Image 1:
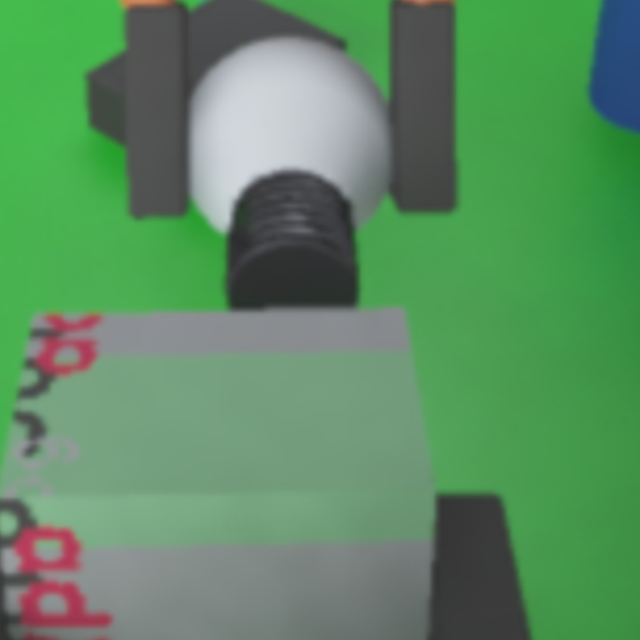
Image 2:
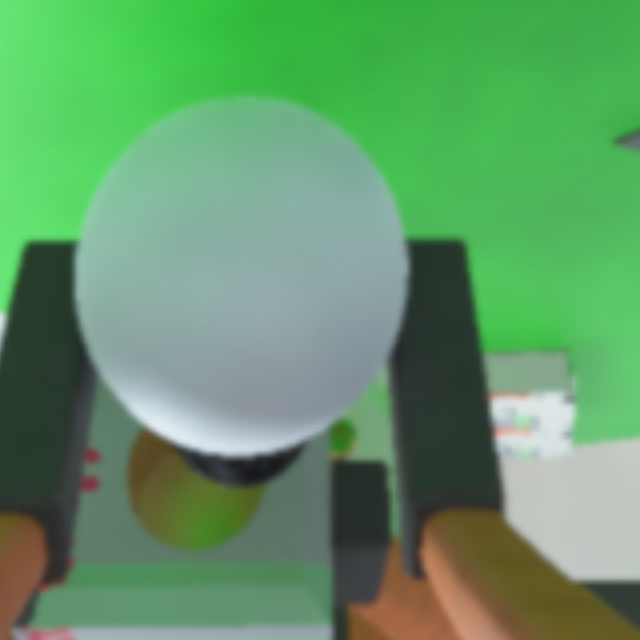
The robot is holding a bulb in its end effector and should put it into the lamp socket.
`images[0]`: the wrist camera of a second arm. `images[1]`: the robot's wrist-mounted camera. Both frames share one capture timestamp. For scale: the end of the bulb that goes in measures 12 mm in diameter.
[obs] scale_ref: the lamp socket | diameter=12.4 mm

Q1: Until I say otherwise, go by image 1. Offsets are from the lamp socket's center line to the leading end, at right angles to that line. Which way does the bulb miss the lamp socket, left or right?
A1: right

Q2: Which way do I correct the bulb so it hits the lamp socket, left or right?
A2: left

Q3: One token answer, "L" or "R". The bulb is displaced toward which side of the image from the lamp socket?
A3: R
